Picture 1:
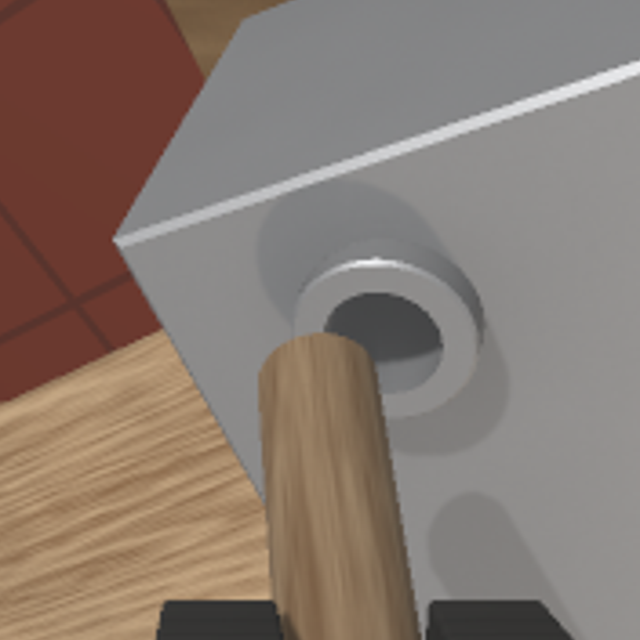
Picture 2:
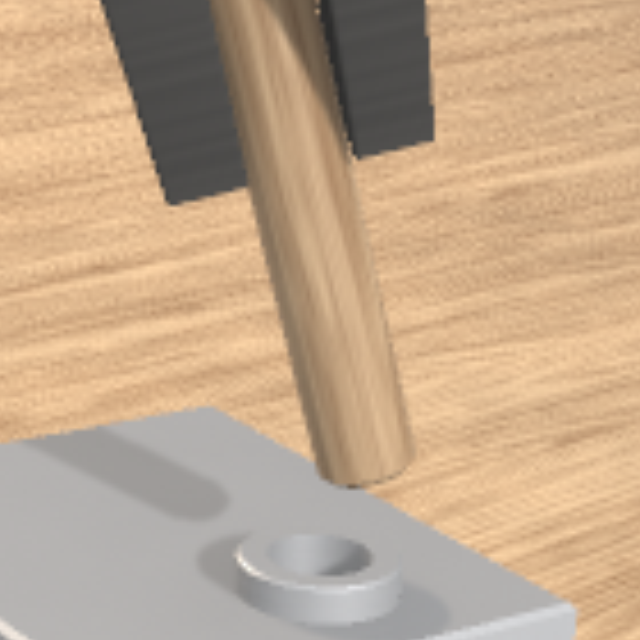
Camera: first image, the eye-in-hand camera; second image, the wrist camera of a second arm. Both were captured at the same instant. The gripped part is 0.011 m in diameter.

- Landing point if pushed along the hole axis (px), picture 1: [342, 309]
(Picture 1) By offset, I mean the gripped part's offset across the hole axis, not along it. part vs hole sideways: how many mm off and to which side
4.8 mm, left
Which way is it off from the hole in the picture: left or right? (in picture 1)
Left
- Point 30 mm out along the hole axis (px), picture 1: [316, 543]
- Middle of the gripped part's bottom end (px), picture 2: [368, 468]
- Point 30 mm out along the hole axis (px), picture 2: [334, 291]
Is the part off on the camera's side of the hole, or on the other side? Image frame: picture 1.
the camera's side
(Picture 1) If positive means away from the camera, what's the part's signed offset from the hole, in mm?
-2.4 mm
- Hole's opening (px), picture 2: [320, 554]
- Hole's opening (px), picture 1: [382, 344]
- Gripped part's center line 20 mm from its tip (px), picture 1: [333, 517]
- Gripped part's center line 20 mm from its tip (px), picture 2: [328, 296]
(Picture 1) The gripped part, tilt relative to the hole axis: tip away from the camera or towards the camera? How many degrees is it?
5.1° away
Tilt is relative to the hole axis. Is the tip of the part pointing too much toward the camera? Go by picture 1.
No
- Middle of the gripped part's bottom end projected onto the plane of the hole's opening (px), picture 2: [362, 566]
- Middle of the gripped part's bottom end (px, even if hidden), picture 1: [316, 377]
